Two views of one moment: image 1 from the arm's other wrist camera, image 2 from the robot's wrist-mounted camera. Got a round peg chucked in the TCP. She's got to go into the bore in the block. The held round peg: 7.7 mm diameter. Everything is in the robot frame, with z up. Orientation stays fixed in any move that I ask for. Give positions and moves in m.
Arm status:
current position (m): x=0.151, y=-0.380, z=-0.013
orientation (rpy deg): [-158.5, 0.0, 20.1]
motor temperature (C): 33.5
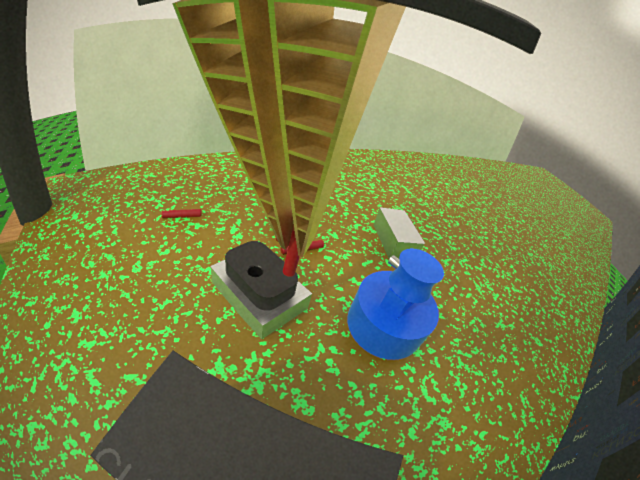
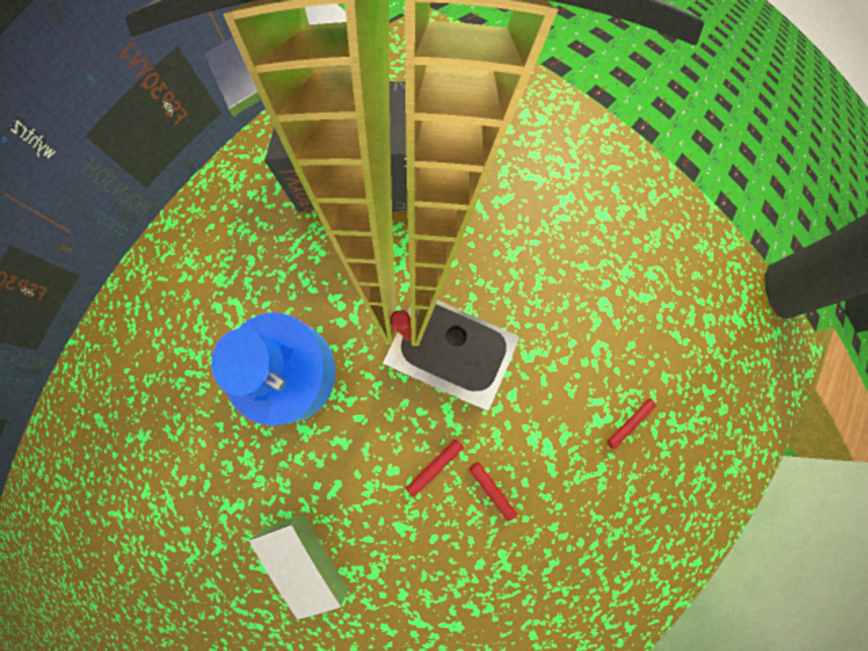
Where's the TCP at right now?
x=0.151, y=-0.380, z=-0.013

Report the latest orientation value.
[-158.5, 0.0, 20.1]
